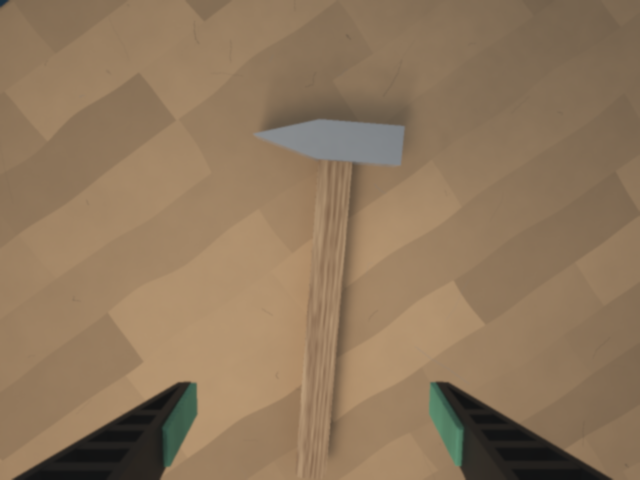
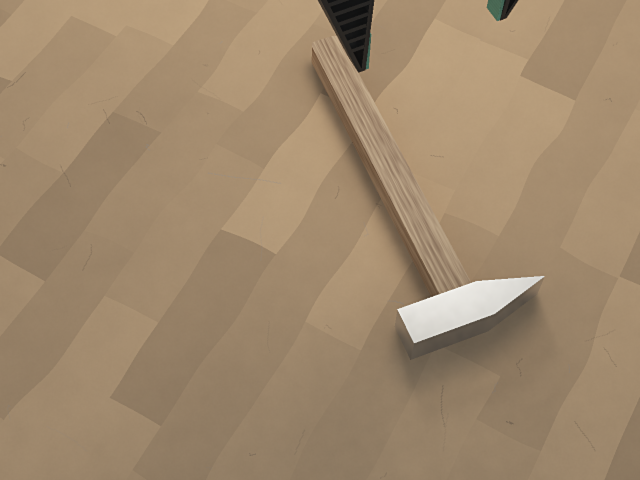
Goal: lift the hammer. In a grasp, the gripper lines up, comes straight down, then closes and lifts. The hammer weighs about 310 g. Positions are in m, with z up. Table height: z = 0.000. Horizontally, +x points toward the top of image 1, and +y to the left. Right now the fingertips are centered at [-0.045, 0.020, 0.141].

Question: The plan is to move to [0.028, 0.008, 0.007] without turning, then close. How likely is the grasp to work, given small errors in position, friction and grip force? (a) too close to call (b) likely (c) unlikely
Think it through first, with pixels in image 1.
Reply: Open fingertips: [275, 176] and [393, 177]
Their height above the table: 0.007 m
Way in: clear.
The fingers overlap it by 0.009 m from their tips.
Width at the pads: 0.020 m
Once gripped, the pads press on it head-on.
Weight: about 310 g
Center of mass: [338, 168], 0.006 m horizontally from the middle of where it's gripped
The pads can hold that.
Answer: b

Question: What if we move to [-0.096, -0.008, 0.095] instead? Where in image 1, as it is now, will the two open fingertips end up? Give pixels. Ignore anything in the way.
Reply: [295, 450] and [460, 450]

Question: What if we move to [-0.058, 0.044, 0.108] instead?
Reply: [163, 385] and [346, 385]

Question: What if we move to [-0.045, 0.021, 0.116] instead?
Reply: [213, 361] and [408, 361]
